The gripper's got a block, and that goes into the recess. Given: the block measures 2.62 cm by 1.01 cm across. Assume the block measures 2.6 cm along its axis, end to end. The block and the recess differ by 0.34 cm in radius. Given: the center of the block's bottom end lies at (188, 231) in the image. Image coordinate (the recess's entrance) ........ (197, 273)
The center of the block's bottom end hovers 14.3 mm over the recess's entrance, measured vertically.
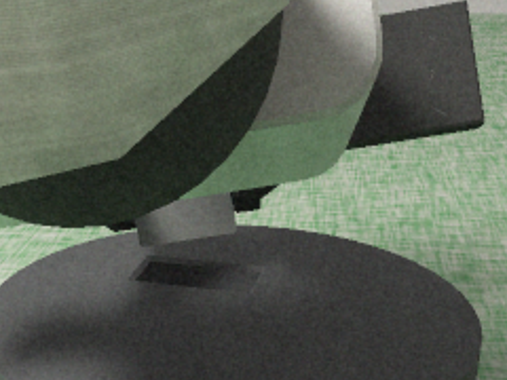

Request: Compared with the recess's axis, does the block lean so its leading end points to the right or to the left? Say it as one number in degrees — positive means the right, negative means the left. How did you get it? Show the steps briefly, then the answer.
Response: Leading end at (188, 231)
10 mm back along its center line: (182, 198)
If it were straight, that would be at (188, 196)
The difference has a component of 6.0 px to the left
At about 3.74 px/mm, that's 6.0 / 3.74 = 1.6 mm
Its tail end leans asin(1.6 / 10) = 9° that way, so its leading end points to the right
Final answer: 9
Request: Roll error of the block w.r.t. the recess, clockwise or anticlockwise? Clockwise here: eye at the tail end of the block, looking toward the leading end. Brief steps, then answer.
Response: Across its leading end, its midline runs from (141, 239) to (236, 224)
Matched to the recess, that would run from (143, 233) to (235, 230)
So it's rolled about 16° anticlockwise
Final answer: Anticlockwise
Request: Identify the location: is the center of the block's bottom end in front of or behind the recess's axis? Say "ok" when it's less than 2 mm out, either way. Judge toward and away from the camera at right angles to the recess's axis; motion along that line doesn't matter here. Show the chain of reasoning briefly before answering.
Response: Leading end at (188, 231), recess at (197, 273)
Gap along the axis ≈ 14.3 mm
Pushed straight in, it lands at (188, 279)
Its miss has a component of 6.7 px toward the viewer
Scale that way ≈ 1.39 px/mm
Offset = 6.7 / 1.39 = 4.8 mm
Final answer: In front
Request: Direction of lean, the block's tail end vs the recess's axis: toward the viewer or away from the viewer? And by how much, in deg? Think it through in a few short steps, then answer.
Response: Leading end at (188, 231)
10 mm back along its center line: (182, 198)
If it were straight, that would be at (188, 196)
The difference has a component of 1.1 px toward the viewer
At about 1.17 px/mm, that's 1.1 / 1.17 = 0.9 mm
Its tail end leans asin(0.9 / 10) = 5° that way, so its leading end points away from the viewer
Final answer: 5° toward
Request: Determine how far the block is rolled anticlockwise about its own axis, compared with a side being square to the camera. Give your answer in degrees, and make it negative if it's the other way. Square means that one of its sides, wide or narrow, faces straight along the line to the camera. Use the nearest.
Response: -4
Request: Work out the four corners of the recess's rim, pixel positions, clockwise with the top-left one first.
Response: (151, 256), (261, 268), (248, 291), (132, 278)
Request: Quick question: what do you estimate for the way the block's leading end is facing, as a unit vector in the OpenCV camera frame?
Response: [0.19, 0.85, 0.49]
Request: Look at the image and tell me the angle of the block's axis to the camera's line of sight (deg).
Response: 65
